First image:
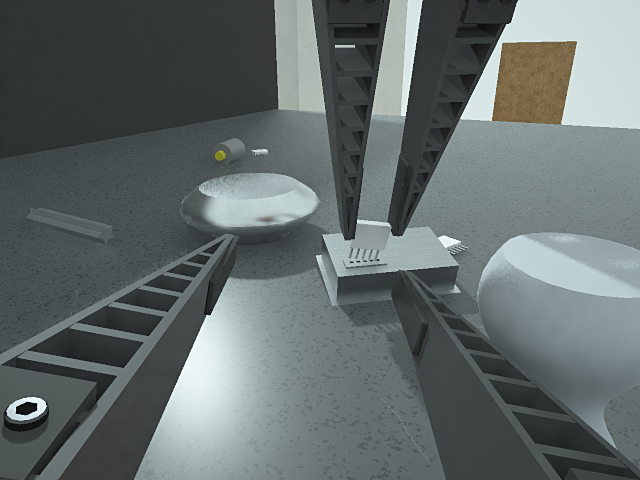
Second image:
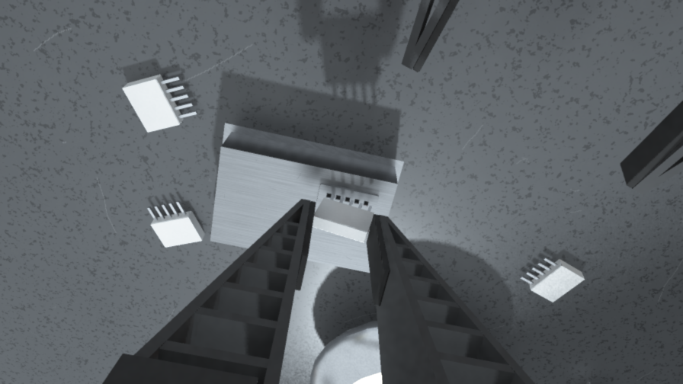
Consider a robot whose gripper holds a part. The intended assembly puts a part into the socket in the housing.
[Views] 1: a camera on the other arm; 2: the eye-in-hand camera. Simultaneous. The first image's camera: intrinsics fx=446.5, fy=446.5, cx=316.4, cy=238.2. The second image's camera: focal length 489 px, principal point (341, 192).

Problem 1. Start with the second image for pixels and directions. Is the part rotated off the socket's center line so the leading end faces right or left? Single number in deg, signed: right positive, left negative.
11.0

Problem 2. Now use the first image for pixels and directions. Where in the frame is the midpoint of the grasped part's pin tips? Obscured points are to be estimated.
(362, 259)

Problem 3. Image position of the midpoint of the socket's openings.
(364, 260)

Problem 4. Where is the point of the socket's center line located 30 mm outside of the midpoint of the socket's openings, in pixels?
(369, 209)

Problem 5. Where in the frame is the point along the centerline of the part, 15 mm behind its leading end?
(369, 233)

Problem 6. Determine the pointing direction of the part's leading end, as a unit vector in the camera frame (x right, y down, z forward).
[-0.21, 0.86, 0.47]

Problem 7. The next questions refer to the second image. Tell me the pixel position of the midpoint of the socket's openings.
(347, 199)

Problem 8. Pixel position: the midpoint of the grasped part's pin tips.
(352, 201)

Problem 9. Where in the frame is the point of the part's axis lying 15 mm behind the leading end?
(343, 220)

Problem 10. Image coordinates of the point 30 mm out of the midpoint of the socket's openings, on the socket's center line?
(345, 243)

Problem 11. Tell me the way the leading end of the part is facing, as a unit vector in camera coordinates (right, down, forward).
[0.22, -0.41, 0.88]

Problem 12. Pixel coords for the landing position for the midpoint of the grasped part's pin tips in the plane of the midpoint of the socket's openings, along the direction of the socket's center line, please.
(352, 199)

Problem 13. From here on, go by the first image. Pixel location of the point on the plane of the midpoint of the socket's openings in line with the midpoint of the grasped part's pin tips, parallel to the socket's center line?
(362, 261)

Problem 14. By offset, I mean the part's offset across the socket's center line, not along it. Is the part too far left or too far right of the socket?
left
